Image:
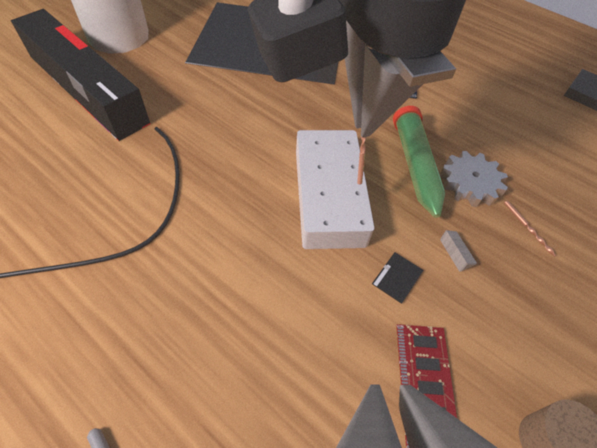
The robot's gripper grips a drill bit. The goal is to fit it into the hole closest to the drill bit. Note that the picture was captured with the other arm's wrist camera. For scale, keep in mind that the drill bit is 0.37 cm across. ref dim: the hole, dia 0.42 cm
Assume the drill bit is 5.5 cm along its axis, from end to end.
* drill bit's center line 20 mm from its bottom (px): (361, 158)
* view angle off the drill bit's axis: 59°
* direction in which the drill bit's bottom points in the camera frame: [0.02, 0.80, 0.60]
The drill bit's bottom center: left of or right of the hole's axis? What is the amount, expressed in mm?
0.6 mm left
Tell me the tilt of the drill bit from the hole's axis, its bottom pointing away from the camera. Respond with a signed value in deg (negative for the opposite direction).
-17
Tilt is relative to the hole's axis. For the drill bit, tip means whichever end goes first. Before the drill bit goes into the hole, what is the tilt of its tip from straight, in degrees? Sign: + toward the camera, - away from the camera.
+17°
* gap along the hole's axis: 10.7 mm
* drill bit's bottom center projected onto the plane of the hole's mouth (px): (357, 192)
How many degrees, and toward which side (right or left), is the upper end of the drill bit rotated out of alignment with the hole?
9° to the left
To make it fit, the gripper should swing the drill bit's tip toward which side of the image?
Left
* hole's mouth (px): (357, 193)
